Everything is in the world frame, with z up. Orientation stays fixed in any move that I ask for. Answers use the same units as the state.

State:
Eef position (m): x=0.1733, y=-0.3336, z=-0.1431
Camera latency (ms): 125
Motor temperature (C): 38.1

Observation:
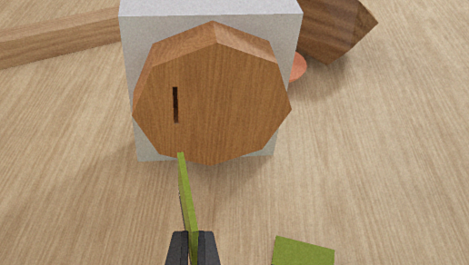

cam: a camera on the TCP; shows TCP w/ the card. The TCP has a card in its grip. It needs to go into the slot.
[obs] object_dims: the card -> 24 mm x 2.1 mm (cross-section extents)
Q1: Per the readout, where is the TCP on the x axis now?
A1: 0.1733 m
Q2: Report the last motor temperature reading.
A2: 38.1 C
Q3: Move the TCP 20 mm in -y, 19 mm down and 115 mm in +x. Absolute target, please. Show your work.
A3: Now at x=0.1733, y=-0.3336, z=-0.1431
Move by x=0.1150, y=-0.0200, z=-0.0190
x: 0.1733 + 0.1150 = 0.2883
y: -0.3336 - 0.0200 = -0.3536
z: -0.1431 - 0.0190 = -0.1621
Final answer: x=0.2883, y=-0.3536, z=-0.1621
